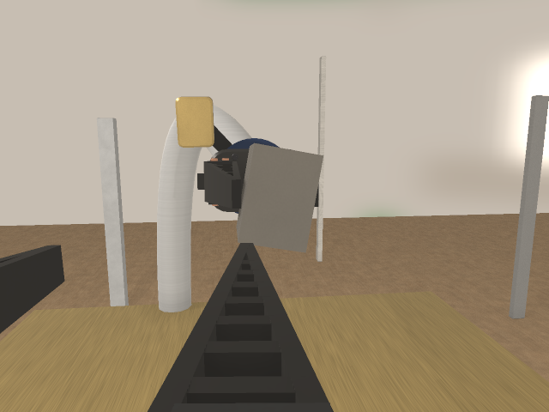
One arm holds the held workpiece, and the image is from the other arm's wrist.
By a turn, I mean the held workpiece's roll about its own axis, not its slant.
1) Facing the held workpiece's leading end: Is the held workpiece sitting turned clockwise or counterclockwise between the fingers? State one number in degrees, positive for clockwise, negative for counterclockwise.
10
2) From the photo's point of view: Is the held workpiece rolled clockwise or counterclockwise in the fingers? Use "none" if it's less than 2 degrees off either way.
clockwise
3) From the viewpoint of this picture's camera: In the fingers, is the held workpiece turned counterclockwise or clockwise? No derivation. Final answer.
clockwise
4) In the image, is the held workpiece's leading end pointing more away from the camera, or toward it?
toward
